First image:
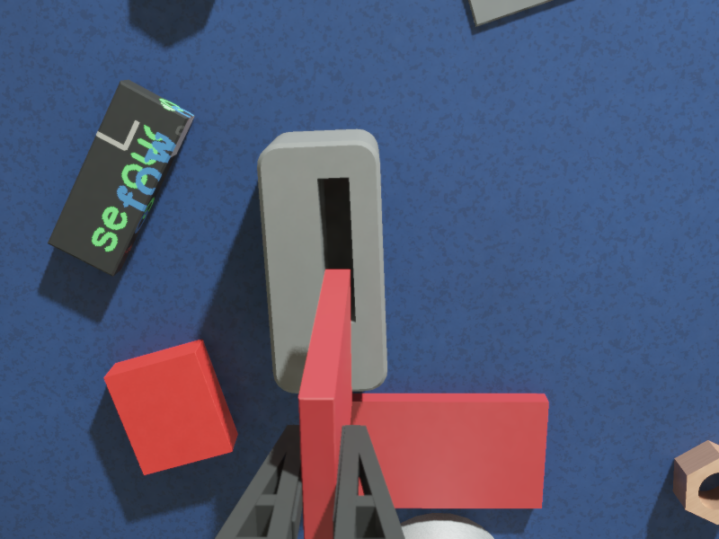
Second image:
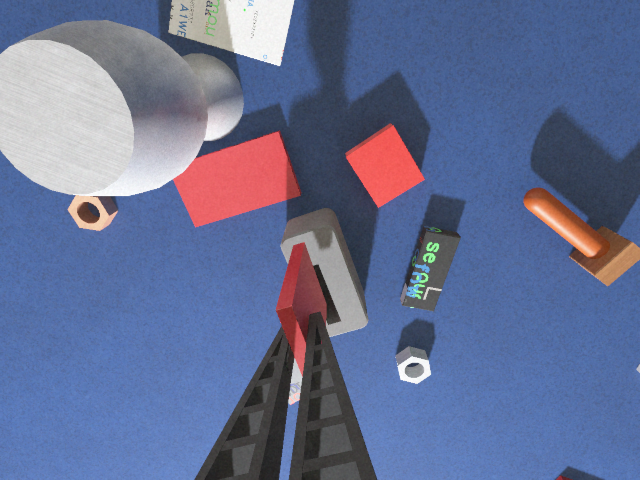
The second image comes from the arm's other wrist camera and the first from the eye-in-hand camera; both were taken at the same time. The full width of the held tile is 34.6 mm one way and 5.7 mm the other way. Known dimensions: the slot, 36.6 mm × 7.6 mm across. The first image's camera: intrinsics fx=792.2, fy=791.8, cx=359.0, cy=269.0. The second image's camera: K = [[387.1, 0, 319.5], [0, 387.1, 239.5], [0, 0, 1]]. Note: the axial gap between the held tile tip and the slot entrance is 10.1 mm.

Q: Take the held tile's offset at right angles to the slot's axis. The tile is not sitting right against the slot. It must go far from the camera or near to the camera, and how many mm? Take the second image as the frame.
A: Far from the camera, by 16.9 mm.

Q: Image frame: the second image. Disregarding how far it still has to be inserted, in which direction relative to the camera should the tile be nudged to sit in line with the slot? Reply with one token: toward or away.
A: away

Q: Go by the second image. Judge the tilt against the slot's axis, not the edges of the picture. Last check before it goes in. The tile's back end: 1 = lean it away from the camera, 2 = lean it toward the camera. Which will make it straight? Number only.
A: 1

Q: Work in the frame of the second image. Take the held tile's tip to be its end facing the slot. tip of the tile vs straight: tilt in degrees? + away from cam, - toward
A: +4°

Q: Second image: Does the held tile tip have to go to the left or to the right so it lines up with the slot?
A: Right

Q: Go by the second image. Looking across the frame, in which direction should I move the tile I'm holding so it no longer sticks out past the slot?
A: To the right.

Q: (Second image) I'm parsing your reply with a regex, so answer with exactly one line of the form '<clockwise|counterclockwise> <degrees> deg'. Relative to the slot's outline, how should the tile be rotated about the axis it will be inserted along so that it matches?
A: counterclockwise 2 deg

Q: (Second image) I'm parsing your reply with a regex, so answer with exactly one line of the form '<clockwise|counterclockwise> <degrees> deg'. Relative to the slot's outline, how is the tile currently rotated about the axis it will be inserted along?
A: clockwise 2 deg
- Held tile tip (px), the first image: (339,337)
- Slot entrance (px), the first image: (337,252)
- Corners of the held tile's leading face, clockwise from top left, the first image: (325,269), (350,269), (351,402), (328,402)
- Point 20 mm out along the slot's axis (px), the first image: (333,275)
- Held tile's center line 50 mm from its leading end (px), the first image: (324,452)
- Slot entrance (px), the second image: (323,295)
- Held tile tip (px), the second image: (310,275)
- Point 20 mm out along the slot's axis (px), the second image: (322,317)
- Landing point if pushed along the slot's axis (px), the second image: (311,266)
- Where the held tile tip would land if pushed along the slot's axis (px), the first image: (340,323)
